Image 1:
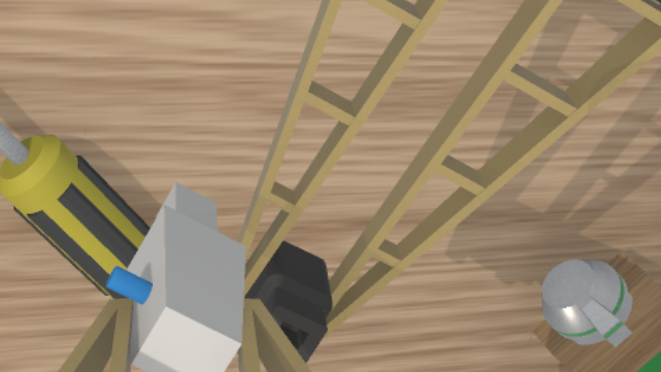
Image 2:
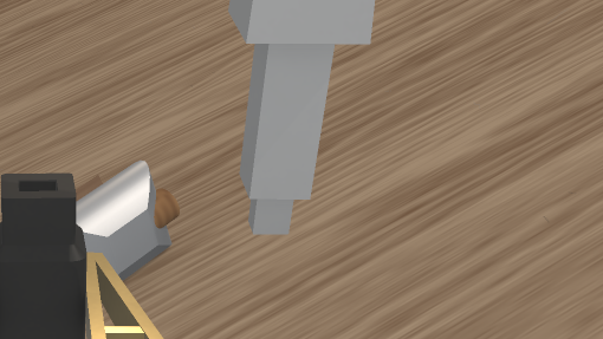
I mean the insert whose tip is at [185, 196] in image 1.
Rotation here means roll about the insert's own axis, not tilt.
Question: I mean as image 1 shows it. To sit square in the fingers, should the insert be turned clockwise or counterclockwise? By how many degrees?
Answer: counterclockwise, 29°
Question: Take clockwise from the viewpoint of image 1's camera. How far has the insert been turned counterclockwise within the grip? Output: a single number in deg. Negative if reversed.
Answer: -29
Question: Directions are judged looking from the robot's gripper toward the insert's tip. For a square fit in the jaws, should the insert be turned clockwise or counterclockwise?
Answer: counterclockwise
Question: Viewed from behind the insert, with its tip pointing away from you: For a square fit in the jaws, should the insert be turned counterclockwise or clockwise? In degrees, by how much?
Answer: counterclockwise, 29°
